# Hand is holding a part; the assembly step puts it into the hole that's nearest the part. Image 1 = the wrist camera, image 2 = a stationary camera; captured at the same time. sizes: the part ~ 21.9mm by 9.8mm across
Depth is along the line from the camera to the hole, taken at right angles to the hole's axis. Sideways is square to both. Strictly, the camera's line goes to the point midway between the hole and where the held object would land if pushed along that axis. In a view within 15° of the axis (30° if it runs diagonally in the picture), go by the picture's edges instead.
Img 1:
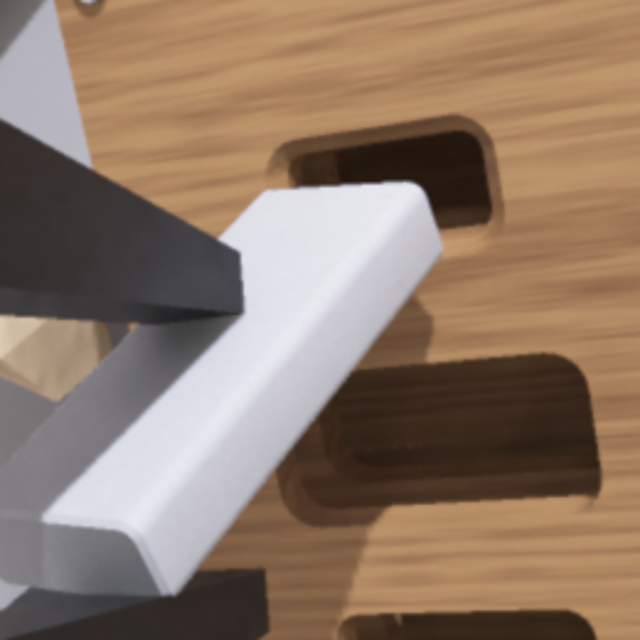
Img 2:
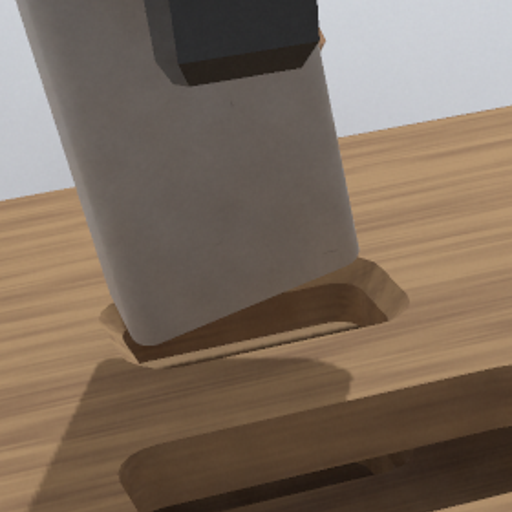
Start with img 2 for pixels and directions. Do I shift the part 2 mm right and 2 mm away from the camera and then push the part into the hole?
Not yet. Swing the part's rear end 7.0 degrees right and 22.3 degrees away from the camera, pivoting on its tip. Then make that move, and push it straight in.
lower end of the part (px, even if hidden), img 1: (351, 222)
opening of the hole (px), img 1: (382, 196)
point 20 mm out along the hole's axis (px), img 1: (318, 234)
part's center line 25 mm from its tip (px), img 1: (236, 355)
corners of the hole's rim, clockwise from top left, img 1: (276, 160), (474, 129), (491, 233), (296, 258)
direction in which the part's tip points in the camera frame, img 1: [0.48, -0.62, 0.61]
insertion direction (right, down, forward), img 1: [0.37, -0.33, 0.87]
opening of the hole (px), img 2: (254, 309)
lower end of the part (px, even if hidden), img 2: (234, 272)
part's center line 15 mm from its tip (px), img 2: (205, 158)
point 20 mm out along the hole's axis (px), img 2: (242, 107)
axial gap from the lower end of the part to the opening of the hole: 5 mm
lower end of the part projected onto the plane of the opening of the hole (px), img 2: (238, 321)
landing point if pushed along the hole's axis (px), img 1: (366, 213)
